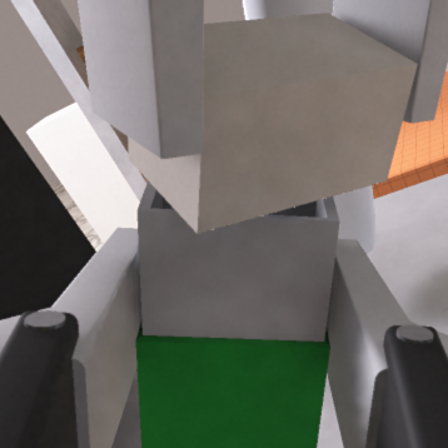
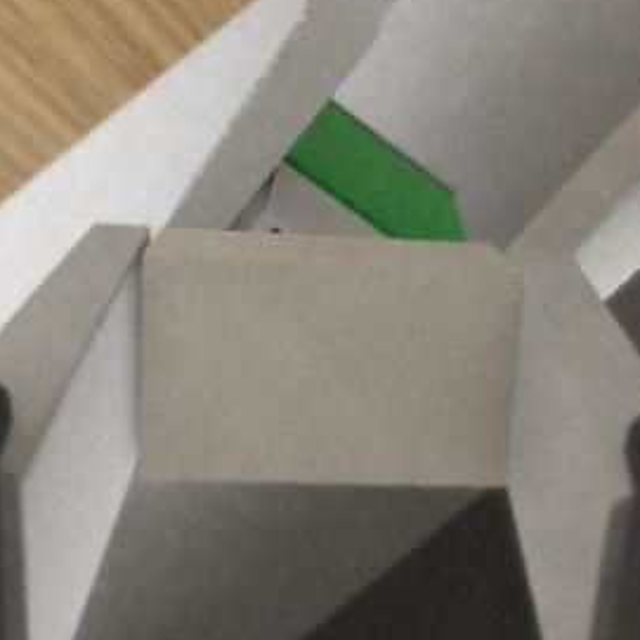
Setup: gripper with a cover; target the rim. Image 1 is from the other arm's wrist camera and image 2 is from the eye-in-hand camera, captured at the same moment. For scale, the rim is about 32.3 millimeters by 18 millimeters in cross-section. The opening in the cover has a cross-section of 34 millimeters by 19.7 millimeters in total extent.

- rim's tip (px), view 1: [240, 194]
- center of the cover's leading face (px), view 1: [261, 172]
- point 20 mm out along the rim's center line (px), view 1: [245, 73]
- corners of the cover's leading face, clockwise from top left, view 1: [128, 161], [309, 124], [386, 182], [197, 235]
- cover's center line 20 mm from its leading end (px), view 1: [275, 50]
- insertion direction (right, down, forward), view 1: [-0.09, 0.85, 0.51]
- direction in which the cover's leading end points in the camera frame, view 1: [-0.14, 0.75, 0.65]
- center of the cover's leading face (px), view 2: [323, 331]
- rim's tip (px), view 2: [333, 347]
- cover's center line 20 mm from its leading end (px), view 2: [332, 375]
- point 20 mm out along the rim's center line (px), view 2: [330, 421]
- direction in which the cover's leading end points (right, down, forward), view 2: [-0.14, -0.22, 0.97]
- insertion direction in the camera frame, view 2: [-0.07, -0.38, 0.92]
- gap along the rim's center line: 5.2 mm
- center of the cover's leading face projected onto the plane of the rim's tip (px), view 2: [325, 314]
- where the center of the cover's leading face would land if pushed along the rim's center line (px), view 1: [260, 201]
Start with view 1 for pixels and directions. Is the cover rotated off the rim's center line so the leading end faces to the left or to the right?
left
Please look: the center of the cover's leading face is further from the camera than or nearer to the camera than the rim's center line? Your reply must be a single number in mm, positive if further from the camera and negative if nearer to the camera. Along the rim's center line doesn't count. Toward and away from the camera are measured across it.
-2.6
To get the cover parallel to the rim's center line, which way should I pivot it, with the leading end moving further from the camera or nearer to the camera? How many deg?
nearer, 10.0°
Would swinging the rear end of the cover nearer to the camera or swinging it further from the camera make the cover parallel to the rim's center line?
further
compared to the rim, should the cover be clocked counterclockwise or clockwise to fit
clockwise
